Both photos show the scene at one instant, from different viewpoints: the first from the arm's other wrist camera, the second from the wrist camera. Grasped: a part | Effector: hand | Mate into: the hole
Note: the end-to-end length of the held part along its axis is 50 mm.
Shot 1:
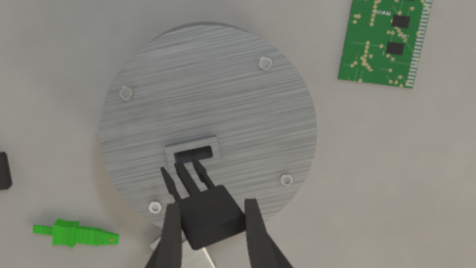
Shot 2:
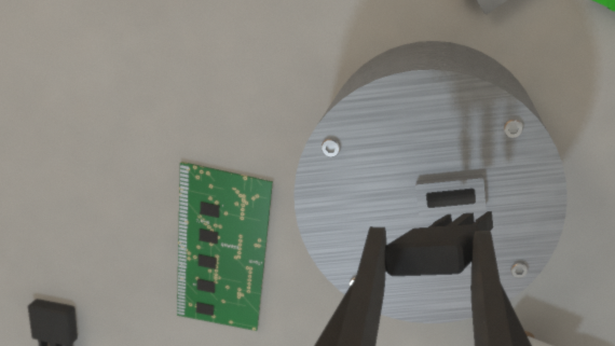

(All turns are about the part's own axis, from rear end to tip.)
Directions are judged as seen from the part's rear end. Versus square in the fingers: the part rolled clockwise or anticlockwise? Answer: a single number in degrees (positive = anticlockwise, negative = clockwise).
10
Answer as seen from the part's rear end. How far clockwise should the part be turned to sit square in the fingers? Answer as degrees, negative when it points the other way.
10
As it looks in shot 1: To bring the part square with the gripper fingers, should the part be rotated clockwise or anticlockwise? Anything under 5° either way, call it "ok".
Clockwise
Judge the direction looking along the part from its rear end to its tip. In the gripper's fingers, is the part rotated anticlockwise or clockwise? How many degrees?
10° anticlockwise
